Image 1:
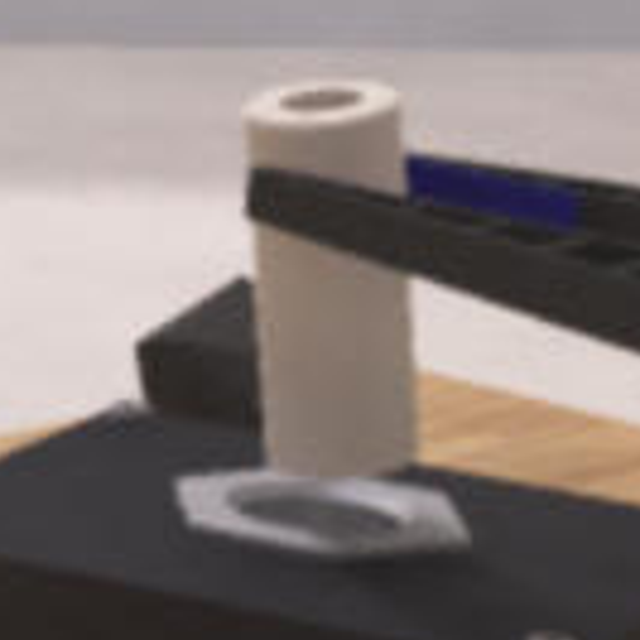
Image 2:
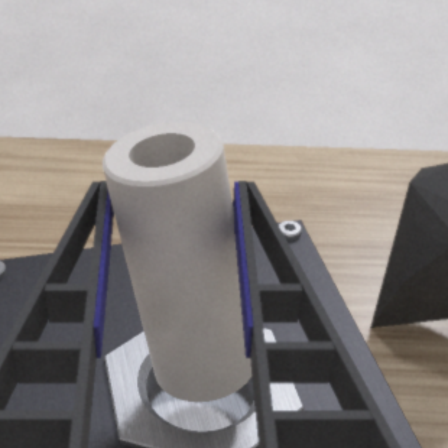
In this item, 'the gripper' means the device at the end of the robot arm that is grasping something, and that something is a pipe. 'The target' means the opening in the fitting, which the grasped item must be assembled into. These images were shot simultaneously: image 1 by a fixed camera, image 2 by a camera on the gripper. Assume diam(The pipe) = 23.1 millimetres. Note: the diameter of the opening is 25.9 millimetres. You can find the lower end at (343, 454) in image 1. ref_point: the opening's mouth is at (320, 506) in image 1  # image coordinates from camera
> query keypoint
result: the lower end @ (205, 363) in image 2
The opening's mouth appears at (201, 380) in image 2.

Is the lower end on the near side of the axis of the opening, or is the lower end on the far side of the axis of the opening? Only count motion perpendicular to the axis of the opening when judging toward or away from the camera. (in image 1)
near side
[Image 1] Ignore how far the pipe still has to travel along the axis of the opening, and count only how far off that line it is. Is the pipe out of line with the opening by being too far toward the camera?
Yes
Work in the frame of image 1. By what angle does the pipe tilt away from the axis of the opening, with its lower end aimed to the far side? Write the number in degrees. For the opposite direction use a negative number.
6
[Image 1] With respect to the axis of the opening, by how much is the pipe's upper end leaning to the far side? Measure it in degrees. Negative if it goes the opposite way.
-6
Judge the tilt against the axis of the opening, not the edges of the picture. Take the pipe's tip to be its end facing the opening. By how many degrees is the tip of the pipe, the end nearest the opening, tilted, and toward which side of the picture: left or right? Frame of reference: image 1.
9° to the right
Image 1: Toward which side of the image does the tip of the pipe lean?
Right
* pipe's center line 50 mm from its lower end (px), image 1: (323, 138)
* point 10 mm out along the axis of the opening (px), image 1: (327, 443)
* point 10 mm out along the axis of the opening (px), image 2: (201, 350)
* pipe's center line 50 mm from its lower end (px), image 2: (167, 175)
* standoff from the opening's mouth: 9 mm
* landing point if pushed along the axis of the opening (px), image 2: (204, 388)
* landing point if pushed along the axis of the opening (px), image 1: (337, 509)
